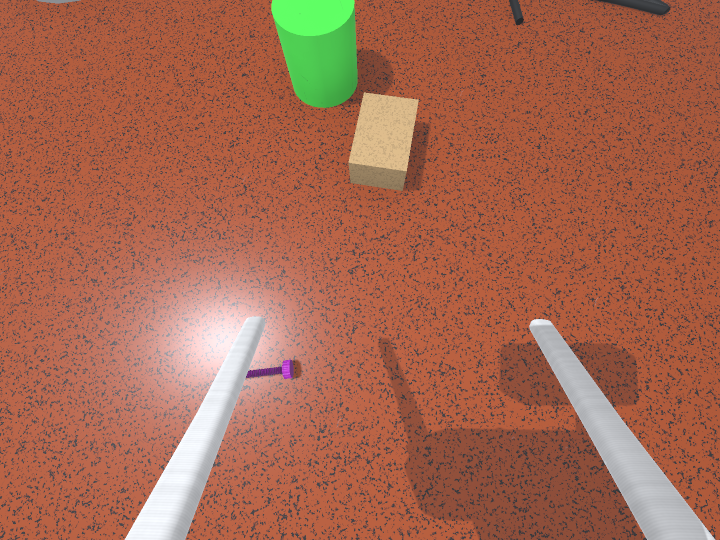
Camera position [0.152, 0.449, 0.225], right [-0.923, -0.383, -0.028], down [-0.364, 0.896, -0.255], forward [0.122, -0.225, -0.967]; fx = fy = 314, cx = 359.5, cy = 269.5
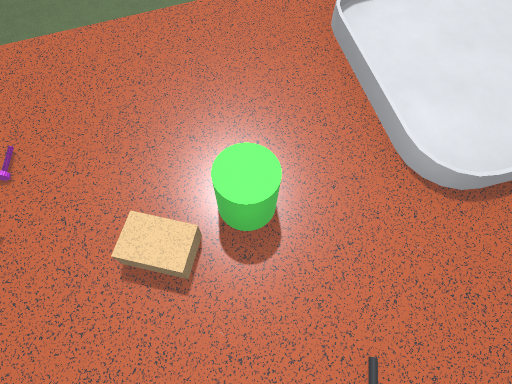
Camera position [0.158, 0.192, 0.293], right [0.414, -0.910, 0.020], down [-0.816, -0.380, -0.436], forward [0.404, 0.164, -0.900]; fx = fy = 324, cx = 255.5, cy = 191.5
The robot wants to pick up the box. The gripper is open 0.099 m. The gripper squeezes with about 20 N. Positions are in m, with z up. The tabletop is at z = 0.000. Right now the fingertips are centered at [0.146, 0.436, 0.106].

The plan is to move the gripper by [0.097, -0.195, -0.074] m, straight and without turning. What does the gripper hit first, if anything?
The plastic cylinder
